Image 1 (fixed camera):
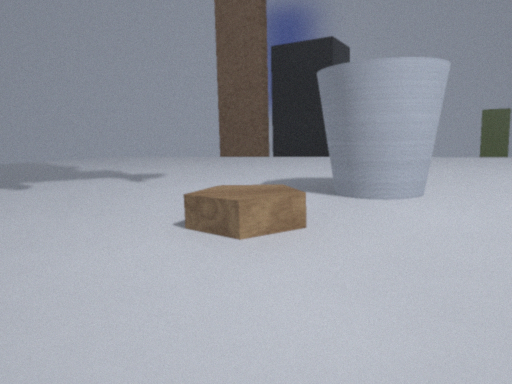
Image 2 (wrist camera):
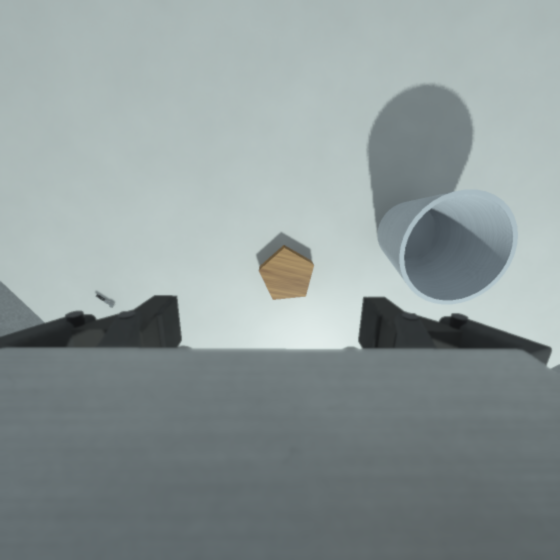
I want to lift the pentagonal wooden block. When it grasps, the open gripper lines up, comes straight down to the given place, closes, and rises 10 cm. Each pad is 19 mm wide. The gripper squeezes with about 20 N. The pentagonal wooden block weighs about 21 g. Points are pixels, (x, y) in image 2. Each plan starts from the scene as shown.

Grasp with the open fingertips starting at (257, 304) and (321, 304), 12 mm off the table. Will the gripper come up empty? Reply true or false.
true

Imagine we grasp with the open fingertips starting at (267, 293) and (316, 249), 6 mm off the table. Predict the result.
It's held firmly, and lifts cleanly.

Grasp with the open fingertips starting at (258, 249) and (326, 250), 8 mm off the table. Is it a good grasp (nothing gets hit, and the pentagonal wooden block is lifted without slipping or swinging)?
No.

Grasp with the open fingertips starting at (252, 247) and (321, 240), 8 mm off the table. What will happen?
It slips out as the fingers close.

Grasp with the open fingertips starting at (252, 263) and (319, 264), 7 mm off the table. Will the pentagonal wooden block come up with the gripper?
Yes

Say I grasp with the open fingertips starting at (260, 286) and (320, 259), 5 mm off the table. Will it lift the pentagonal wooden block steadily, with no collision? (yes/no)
yes

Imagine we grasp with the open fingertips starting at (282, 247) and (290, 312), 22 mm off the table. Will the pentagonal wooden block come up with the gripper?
No.

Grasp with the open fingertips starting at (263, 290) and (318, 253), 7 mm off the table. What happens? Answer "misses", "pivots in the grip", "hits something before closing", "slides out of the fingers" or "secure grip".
secure grip

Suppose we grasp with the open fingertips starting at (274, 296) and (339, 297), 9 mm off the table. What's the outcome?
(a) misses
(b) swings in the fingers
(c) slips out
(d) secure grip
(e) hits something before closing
e

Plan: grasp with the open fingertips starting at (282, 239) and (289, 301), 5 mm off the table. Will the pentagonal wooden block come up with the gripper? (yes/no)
yes

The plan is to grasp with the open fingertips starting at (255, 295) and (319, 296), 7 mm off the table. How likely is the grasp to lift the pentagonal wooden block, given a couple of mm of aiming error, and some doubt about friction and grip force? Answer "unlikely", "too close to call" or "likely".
likely
